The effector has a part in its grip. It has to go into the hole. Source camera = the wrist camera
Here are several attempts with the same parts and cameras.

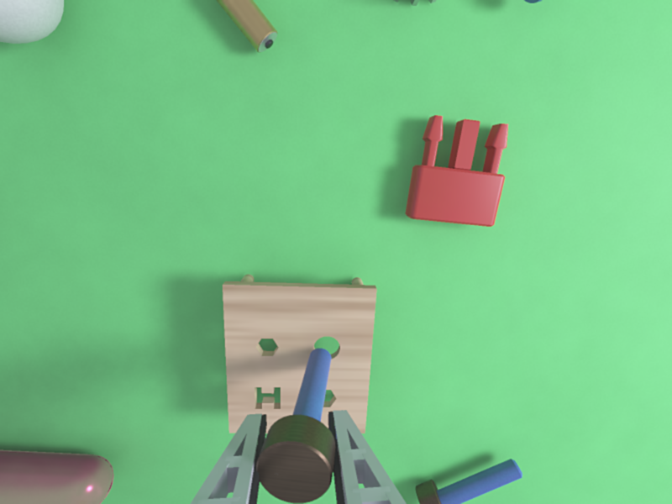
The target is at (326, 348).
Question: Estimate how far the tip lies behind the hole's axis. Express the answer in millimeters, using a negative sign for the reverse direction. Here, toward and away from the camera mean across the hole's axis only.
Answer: 3.4

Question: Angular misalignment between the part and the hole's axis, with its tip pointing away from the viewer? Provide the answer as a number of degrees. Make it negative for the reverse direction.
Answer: 0

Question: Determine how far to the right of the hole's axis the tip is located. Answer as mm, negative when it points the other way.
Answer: -2.7
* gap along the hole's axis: 0.6 mm

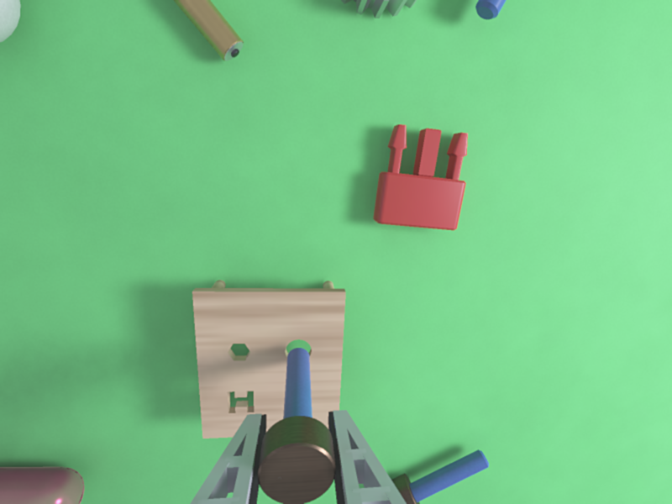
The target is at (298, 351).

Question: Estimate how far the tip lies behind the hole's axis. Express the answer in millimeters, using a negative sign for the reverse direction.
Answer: 0.0

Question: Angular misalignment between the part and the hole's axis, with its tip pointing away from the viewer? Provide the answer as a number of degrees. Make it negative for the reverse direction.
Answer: 0

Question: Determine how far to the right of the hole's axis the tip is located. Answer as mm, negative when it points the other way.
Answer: 0.0
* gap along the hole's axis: 3.7 mm

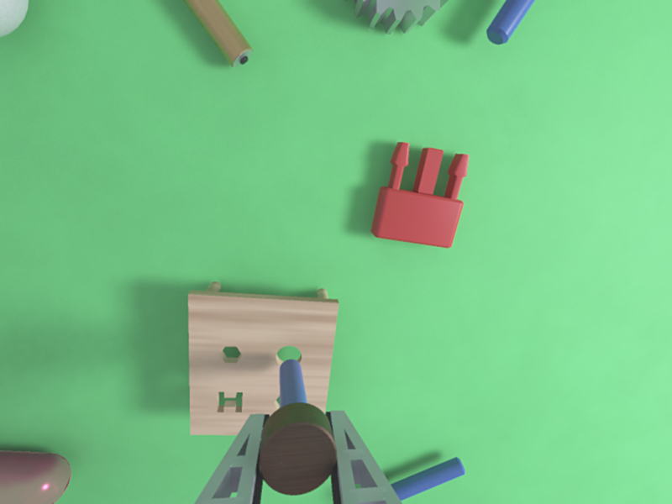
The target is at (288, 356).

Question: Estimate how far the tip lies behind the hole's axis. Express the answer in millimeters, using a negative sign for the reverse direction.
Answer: 1.2

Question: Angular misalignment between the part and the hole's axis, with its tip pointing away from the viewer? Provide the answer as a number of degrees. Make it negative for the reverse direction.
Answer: 13

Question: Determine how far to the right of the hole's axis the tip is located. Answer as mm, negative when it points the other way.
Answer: 0.9
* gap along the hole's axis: 6.7 mm

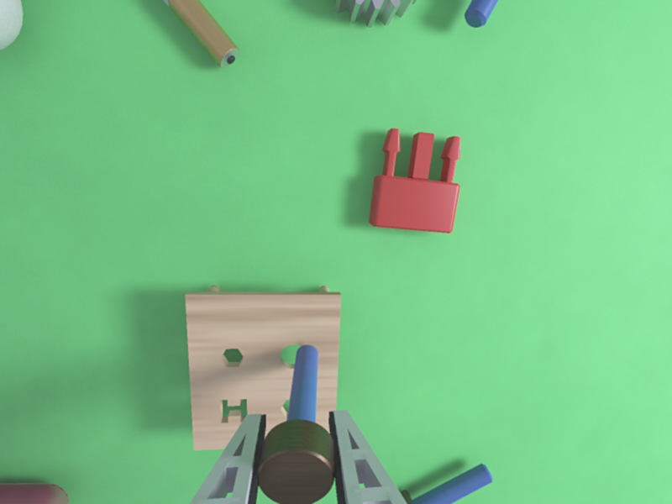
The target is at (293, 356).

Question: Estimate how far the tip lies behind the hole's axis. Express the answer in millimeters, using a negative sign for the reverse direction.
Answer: -2.1

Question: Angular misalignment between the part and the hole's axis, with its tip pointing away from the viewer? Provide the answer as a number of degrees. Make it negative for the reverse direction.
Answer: -6

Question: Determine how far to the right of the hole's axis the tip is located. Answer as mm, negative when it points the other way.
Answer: 6.0
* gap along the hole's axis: 0.6 mm

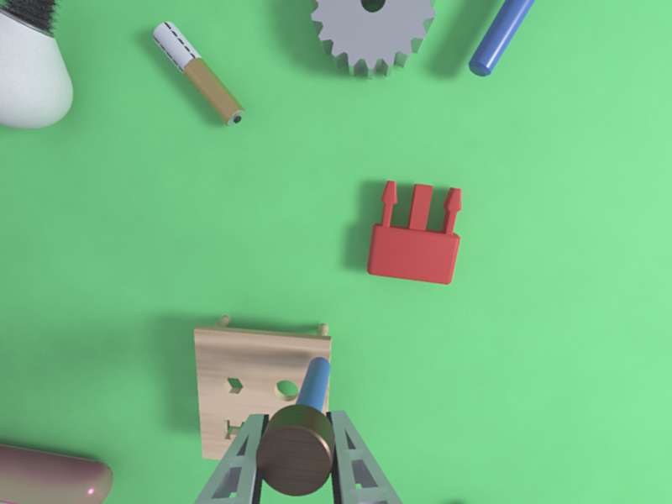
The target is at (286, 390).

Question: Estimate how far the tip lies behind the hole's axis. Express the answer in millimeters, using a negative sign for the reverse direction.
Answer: -21.2

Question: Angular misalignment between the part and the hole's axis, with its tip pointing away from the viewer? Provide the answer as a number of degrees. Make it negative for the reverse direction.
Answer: 8

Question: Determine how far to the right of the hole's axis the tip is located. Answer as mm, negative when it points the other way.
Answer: 11.4
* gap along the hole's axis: 5.1 mm

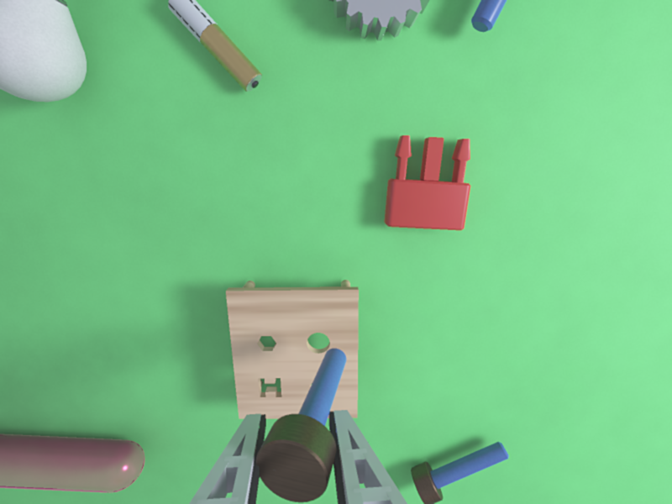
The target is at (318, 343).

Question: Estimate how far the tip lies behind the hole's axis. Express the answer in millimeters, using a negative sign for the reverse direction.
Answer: -5.9

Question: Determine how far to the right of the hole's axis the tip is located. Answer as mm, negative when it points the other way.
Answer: 8.5
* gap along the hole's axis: 20.0 mm
